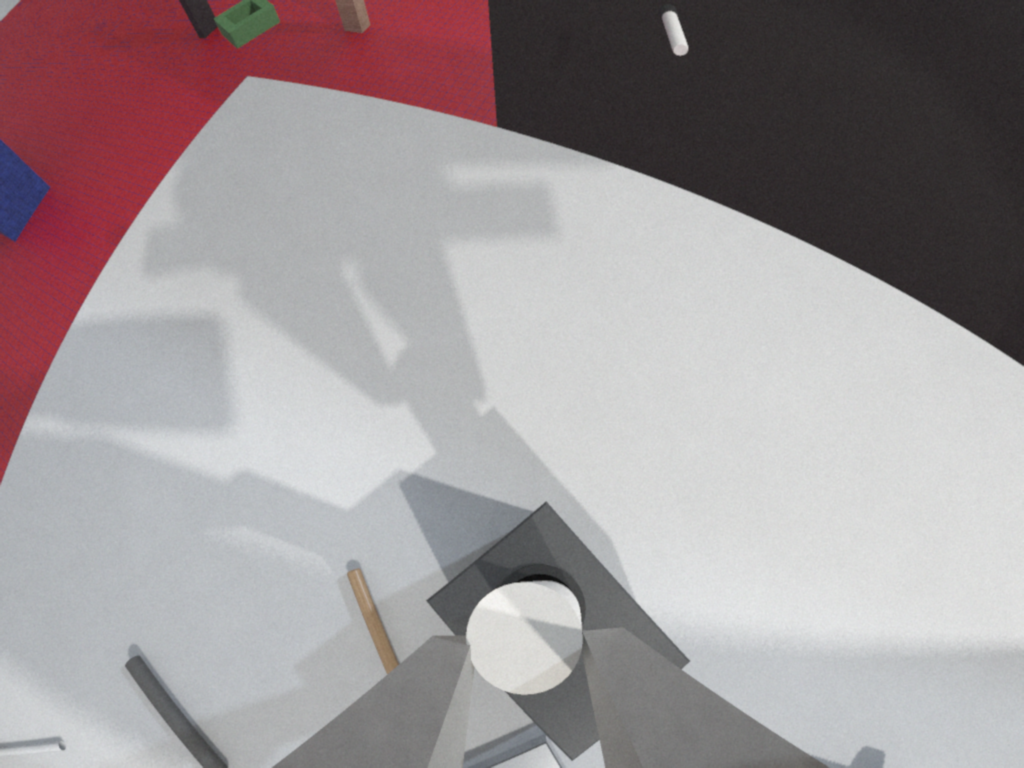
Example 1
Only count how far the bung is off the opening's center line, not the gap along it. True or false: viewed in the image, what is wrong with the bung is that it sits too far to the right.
True
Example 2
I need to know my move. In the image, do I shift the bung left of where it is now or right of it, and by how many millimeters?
Left of it, 1.4 mm
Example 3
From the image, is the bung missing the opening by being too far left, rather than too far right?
No
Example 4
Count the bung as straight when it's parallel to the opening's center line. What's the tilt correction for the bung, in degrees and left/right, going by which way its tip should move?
7° left
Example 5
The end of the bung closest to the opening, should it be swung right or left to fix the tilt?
It should be swung left.
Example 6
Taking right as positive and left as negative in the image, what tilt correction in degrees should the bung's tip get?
-7°
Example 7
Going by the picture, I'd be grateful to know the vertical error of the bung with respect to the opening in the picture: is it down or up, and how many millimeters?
Down, 0.8 mm
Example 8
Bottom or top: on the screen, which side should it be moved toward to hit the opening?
top
